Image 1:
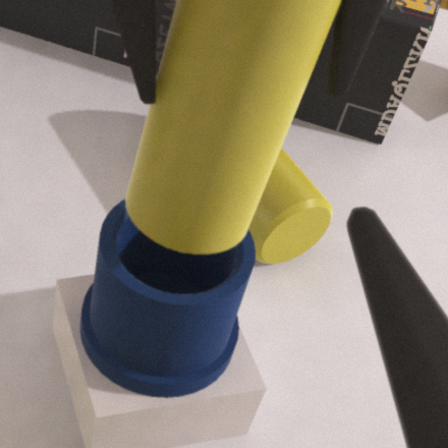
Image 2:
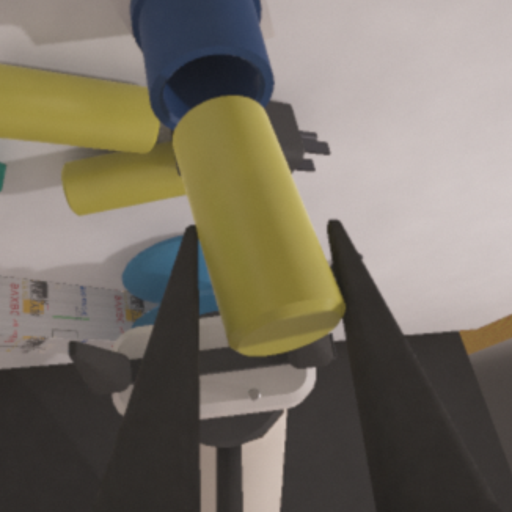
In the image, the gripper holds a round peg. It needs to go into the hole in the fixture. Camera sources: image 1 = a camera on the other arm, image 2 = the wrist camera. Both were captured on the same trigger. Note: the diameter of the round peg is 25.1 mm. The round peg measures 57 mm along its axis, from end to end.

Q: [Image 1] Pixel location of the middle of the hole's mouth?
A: (177, 243)
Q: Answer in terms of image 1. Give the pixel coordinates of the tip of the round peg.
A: (185, 215)
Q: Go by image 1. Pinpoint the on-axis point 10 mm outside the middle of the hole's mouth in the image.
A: (184, 210)
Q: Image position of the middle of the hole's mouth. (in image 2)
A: (212, 95)
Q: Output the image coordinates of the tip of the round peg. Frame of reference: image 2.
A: (219, 129)
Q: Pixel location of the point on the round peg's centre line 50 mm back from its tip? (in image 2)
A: (278, 302)
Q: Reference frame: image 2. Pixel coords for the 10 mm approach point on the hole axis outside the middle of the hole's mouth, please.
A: (218, 125)
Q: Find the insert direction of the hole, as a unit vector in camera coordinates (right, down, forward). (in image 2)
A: [-0.16, -0.90, 0.41]
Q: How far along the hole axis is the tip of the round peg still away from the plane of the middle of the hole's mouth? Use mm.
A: 10.0 mm
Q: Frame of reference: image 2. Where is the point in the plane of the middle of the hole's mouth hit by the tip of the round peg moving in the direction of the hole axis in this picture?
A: (212, 99)
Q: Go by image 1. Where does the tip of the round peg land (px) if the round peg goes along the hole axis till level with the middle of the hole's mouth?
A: (177, 248)
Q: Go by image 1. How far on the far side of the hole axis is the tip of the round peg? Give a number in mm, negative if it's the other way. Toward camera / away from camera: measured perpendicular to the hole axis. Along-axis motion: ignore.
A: -1.4
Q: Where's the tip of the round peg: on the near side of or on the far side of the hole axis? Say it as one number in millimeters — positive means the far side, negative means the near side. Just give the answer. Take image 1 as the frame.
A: -1.4
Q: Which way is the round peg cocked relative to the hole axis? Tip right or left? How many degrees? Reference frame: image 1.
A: left, 4 deg
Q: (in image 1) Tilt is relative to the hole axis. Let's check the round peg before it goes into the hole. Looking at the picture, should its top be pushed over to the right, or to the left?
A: Left
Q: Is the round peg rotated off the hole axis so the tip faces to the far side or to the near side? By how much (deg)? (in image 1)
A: near side, 6 deg
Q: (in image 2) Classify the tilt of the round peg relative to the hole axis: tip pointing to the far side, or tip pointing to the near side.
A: far side
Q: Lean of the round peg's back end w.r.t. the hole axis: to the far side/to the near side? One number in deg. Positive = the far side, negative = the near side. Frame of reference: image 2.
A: -4
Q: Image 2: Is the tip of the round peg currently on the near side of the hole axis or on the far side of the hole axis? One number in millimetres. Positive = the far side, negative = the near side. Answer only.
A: 1.4
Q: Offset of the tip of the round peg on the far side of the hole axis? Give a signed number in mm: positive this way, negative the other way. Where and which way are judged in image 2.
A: 1.4
